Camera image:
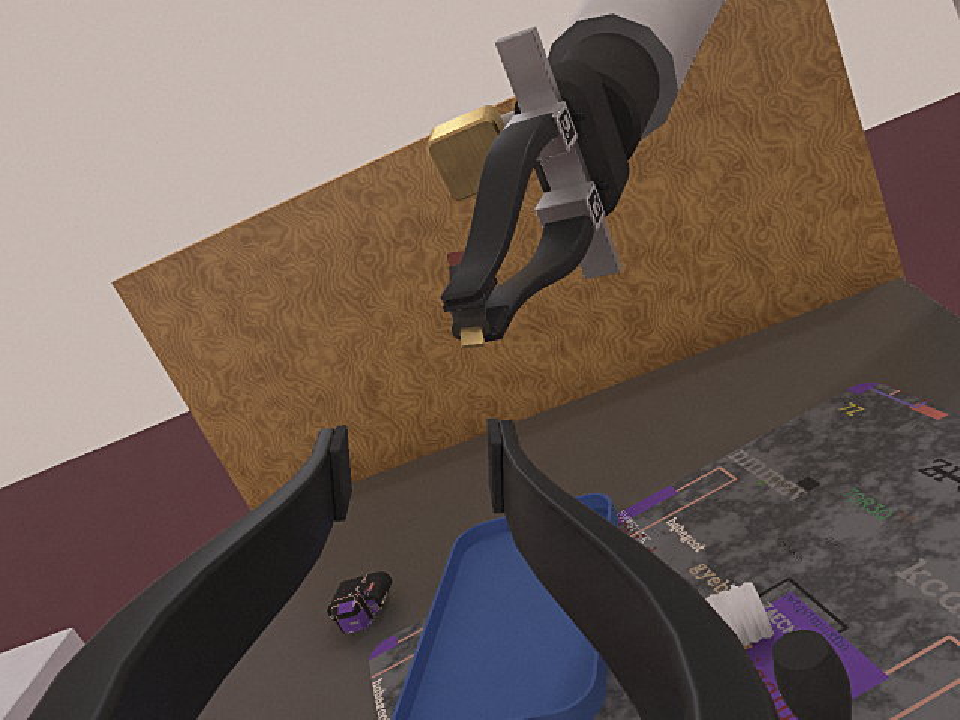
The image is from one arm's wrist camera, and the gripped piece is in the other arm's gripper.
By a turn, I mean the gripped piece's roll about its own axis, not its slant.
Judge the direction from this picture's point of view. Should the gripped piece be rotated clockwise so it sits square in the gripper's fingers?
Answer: No
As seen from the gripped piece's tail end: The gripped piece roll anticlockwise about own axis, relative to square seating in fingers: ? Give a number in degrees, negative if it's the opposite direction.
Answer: +17
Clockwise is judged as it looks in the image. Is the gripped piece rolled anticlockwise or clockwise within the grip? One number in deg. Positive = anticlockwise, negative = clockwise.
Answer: -17
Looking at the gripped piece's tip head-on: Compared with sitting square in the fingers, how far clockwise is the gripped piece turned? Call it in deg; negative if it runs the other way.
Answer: +17
